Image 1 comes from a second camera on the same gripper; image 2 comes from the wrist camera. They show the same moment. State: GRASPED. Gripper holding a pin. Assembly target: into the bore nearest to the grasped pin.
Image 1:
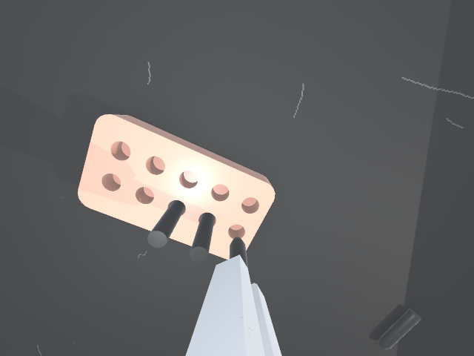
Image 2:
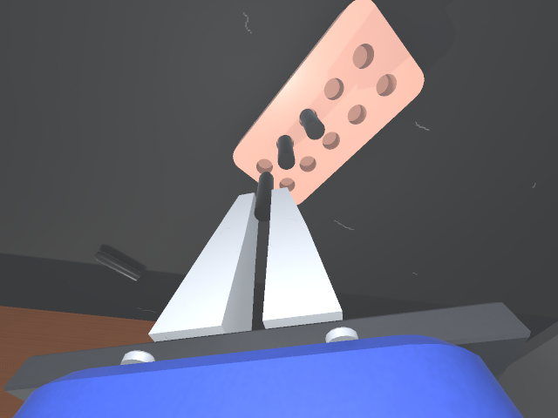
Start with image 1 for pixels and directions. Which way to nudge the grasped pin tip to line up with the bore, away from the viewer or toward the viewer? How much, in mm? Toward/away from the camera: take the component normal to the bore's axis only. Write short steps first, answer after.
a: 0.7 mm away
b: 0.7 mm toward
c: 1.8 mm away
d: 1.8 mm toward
Image 1: leading end at (237, 241), bore at (236, 232)
Image 2: leading end at (266, 175), bore at (264, 166)
Let g be the gap along the axis, d the offset away from image 1's camera, and s the offset to the right in image 1
s ≈ 0.2 mm
In image 1 it looks 4.6 mm out along the axis: 0.54 g + 0.84 d = 4.6
In image 2 it looks 1.8 mm across the axis (right is positive): -1.0 d - 0.08 s = 1.8
Solving: g = 11.3 mm, d = -1.8 mm
Answer: c

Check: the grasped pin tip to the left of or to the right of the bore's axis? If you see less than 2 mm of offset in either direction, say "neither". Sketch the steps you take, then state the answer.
Leading end at (237, 241), bore at (236, 232)
Gap along the axis ≈ 11.4 mm
Pushed straight in, it lands at (236, 229)
Its miss has a component of 0.4 px to the right
Scale that way ≈ 1.76 px/mm
Offset = 0.4 / 1.76 = 0.2 mm
Answer: neither

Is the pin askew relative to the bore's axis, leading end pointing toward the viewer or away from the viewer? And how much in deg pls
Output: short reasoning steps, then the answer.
If it were straight, the pin would be seen about 35° from end-on
It's seen about 34° from end-on
Its back end leans 35 - 34 = 1° toward the viewer, so its leading end points away from the viewer
Answer: away, 1 degree
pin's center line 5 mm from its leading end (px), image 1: (237, 247)
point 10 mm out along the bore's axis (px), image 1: (237, 242)
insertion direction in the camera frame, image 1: [-0.02, -0.28, 0.96]
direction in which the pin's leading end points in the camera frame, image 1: [-0.02, -0.26, 0.97]
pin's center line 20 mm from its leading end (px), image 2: (265, 192)
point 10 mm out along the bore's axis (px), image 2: (263, 173)
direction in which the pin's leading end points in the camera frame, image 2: [-0.01, -0.52, 0.86]
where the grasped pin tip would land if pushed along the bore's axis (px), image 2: (267, 167)
